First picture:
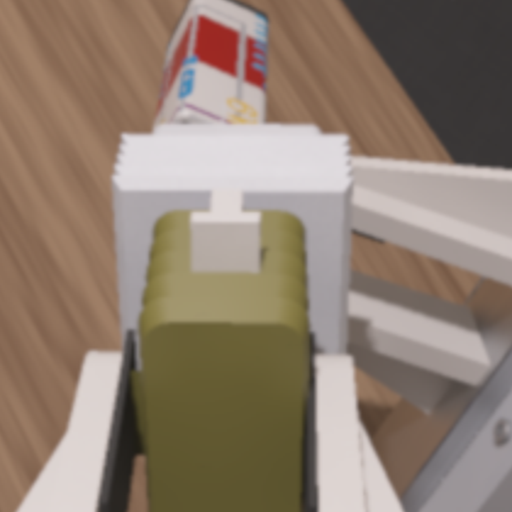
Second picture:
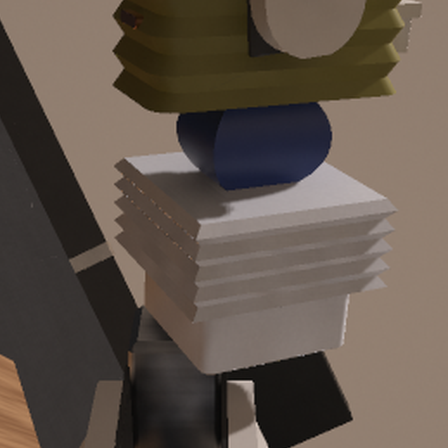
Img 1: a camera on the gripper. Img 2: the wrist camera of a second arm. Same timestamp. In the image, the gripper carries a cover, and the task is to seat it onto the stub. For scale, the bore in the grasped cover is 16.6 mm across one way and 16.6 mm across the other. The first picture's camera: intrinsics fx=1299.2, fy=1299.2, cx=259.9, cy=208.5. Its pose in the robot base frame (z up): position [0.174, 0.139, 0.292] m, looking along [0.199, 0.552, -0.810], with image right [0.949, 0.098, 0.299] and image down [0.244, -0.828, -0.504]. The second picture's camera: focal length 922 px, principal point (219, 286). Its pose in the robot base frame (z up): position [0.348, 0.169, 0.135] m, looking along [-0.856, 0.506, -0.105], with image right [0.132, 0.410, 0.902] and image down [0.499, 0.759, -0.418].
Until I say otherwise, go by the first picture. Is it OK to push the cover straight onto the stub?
Not yet. Tilt the cover's rear end 2.8 degrees farther from the camera, pivoting on its leading end. Roll it 25.7 degrees clockwise, as seen from its rear end. Move the cover 6.3 mm left and 9.9 mm farther from the camera. Then guide it straight on.
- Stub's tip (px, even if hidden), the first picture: (195, 242)
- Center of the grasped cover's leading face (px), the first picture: (237, 198)
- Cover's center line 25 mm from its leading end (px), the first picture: (233, 279)
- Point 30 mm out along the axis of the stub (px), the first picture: (184, 353)
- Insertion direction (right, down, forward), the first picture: [0.02, -0.53, 0.85]
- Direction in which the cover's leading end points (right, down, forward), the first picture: [0.01, -0.48, 0.88]
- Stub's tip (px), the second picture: (176, 322)
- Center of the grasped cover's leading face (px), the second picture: (241, 324)
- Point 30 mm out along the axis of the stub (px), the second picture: (172, 162)
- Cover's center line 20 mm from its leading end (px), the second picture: (247, 219)
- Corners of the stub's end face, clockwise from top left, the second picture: (141, 304), (213, 304), (213, 341), (136, 341)
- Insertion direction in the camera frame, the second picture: [0.00, 0.89, 0.45]
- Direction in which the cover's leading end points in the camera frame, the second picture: [-0.05, 0.90, 0.44]
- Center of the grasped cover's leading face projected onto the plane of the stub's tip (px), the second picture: (241, 329)
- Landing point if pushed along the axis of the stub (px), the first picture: (237, 195)

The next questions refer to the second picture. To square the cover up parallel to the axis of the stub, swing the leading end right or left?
Right

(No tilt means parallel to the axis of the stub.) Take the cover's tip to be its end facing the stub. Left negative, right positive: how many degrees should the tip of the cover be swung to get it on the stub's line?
2.7°
